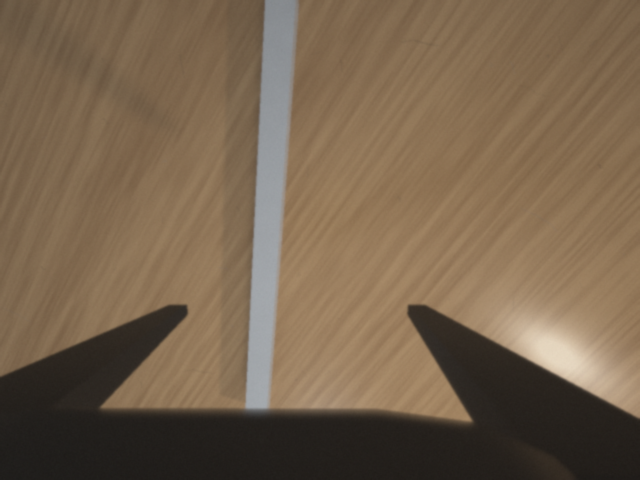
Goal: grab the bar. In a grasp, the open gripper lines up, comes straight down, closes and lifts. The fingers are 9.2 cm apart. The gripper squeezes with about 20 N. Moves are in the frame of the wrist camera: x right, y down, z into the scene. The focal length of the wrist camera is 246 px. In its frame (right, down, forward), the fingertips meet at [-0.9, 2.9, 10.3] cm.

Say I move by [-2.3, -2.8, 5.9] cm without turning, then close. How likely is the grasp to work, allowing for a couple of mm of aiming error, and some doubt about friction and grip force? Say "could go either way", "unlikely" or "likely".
likely

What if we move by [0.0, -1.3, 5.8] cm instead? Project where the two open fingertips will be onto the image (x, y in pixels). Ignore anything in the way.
[235, 264] and [375, 264]
